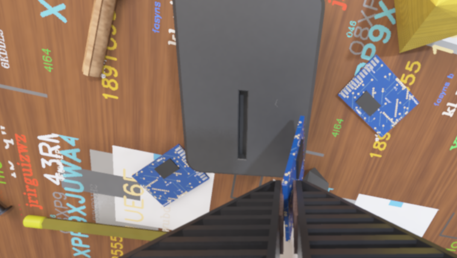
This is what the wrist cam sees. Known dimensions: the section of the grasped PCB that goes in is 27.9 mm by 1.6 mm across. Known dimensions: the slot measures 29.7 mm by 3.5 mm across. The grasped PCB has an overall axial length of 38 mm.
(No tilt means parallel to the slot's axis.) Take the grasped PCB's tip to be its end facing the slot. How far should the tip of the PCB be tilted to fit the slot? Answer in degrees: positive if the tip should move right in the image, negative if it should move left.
-11°
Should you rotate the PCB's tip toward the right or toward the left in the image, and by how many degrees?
Toward the left, 11°
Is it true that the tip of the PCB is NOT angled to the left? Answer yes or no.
yes
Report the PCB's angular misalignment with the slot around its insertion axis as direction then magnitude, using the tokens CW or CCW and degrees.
CCW 6
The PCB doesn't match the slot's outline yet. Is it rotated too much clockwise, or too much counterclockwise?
It's rotated too much counterclockwise.
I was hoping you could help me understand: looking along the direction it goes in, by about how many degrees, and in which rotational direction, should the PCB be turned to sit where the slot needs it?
6° clockwise
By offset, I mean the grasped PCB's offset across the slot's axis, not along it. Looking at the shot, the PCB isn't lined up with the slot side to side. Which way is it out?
Right
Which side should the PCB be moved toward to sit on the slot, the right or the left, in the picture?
left
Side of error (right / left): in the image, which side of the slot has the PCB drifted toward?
Right
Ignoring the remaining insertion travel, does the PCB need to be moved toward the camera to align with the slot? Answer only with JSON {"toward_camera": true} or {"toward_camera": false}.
{"toward_camera": true}
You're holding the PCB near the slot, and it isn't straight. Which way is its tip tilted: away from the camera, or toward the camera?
toward
